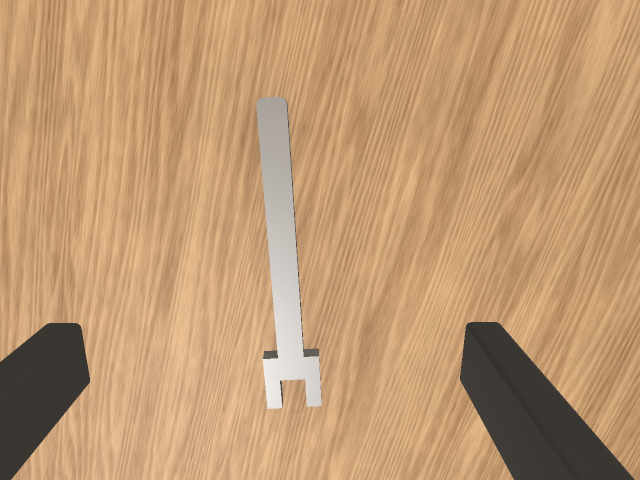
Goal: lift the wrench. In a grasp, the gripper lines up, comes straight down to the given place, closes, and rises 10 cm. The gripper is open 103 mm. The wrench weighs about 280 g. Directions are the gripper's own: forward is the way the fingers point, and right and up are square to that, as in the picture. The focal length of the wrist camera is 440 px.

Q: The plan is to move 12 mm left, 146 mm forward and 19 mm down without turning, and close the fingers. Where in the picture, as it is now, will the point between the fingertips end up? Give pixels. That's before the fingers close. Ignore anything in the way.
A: (276, 251)

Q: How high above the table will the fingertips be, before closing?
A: 4 mm

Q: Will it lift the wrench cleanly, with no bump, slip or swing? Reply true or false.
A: true

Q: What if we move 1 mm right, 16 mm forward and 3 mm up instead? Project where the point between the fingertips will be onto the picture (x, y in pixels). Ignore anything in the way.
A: (284, 314)

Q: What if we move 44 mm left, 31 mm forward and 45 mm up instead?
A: (140, 173)

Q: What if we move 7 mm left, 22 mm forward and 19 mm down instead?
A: (260, 367)
